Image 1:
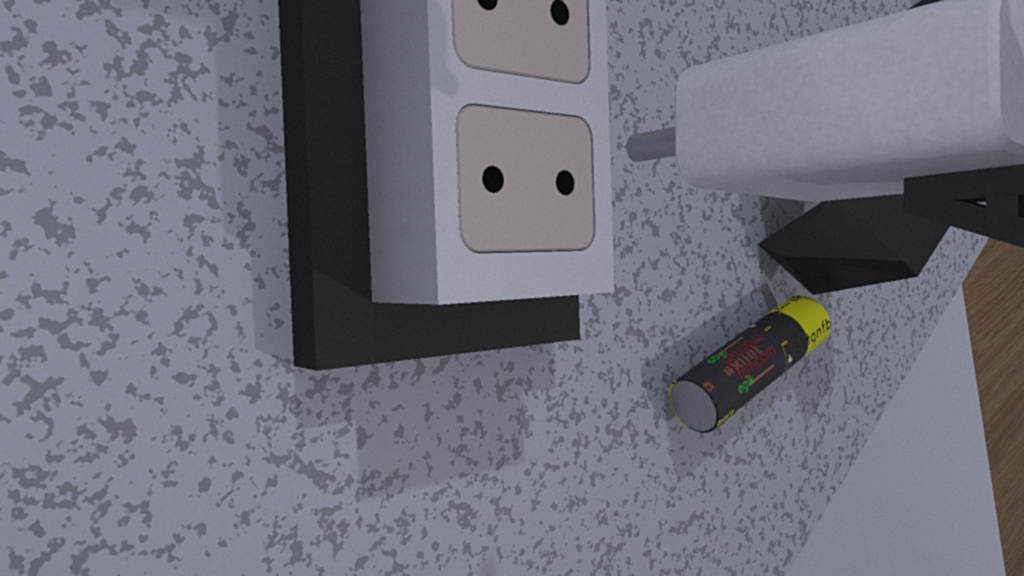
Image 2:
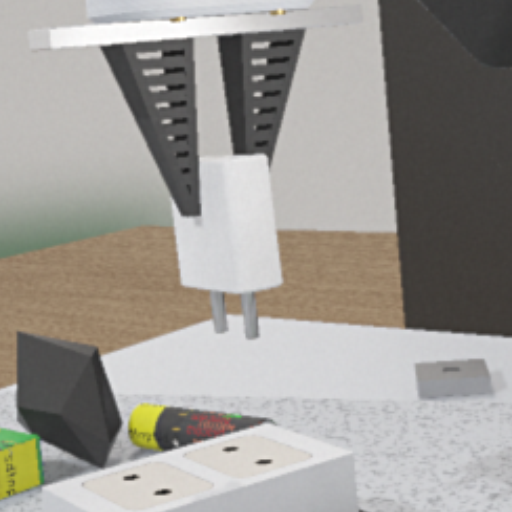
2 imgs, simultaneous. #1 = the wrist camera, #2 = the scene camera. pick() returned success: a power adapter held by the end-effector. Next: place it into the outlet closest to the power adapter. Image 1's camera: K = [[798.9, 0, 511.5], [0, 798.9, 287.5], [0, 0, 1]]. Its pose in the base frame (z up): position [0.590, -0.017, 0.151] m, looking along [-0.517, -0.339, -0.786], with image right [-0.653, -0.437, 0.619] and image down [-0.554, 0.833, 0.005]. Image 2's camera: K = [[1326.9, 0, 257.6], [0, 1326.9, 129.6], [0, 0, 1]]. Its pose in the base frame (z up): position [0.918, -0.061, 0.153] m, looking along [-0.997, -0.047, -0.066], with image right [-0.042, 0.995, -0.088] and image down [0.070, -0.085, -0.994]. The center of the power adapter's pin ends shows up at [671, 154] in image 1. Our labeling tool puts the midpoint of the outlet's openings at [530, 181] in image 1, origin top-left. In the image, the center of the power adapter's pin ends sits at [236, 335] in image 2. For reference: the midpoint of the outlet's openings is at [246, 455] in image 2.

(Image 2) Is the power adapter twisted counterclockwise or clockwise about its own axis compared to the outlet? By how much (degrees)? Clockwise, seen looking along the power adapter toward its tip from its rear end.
Clockwise, 2 deg
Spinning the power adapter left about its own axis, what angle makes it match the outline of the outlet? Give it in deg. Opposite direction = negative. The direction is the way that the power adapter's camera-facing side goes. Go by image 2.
-2
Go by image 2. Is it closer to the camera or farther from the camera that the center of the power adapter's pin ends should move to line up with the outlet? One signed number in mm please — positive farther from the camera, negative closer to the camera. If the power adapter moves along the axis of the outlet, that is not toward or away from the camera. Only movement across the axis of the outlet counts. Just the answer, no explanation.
1.3
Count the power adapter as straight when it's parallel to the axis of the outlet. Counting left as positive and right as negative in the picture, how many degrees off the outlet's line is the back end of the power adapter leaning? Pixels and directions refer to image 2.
2°
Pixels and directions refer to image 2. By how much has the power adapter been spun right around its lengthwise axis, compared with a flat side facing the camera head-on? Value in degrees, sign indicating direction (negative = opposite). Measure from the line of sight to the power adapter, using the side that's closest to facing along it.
29
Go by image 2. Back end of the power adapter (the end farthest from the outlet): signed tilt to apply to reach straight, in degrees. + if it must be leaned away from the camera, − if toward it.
-2°
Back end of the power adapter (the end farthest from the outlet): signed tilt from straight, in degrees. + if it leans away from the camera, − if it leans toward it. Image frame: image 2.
2°
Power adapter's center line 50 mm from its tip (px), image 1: [1012, 98]
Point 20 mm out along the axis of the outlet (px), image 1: [599, 170]
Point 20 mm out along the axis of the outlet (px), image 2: [241, 392]
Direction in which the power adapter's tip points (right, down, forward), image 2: [0.12, 0.99, 0.03]
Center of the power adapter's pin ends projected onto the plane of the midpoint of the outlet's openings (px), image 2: [247, 456]
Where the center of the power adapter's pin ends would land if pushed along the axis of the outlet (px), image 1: [525, 178]
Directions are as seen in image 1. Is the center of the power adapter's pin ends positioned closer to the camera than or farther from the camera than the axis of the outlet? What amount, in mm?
Closer, 1.2 mm
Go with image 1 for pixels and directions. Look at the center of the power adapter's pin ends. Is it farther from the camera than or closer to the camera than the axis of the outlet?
Closer
